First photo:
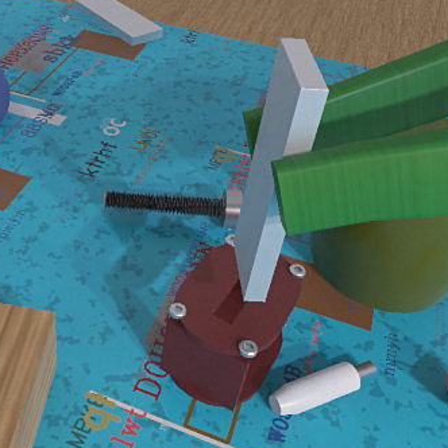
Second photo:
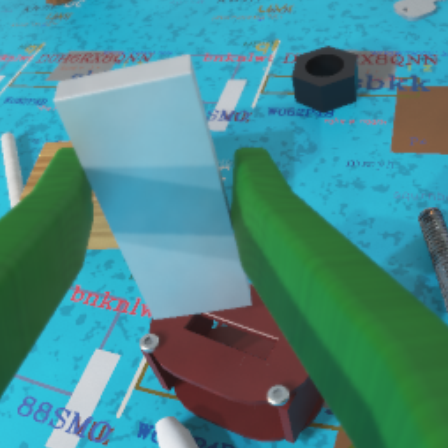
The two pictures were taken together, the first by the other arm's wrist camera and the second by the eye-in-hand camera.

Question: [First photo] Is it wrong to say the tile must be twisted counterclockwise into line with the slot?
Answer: Yes
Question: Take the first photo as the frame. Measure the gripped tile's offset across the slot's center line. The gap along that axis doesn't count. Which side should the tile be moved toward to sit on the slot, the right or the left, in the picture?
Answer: left
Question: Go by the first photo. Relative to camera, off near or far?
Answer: Near
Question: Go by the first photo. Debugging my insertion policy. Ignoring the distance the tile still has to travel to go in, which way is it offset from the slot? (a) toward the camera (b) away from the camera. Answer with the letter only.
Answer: a
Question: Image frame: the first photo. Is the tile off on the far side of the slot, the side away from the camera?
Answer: No
